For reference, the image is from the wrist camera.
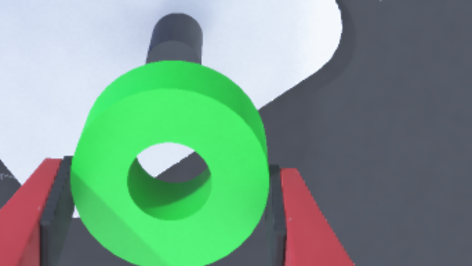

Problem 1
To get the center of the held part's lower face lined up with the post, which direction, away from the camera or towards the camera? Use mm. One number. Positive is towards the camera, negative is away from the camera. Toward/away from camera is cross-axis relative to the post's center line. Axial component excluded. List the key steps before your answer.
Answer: Leading end at [174, 146], post at [172, 67]
Gap along the axis ≈ 41.0 mm
Pushed straight on, it lands at [184, 62]
Its miss has a component of 6.0 px towards the camera
Scale that way ≈ 4.84 px/mm
Offset = 6.0 / 4.84 = 1.2 mm
=> -1.2

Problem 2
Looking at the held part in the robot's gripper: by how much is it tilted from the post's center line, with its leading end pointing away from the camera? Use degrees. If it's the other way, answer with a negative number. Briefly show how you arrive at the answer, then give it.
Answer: Leading end at [174, 146]
10 mm back along its center line: [170, 174]
If it were straight, that would be at [171, 174]
The difference has a component of 0.1 px away from the camera
At about 6.22 px/mm, that's 0.1 / 6.22 = 0.0 mm
Its back end leans asin(0.0 / 10) = 0° that way
=> 0
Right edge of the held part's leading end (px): [265, 159]
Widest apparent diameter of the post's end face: 56 px
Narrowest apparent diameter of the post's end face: 52 px
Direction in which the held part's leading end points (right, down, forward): [0.02, -0.28, 0.96]
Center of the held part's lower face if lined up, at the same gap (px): [159, 152]
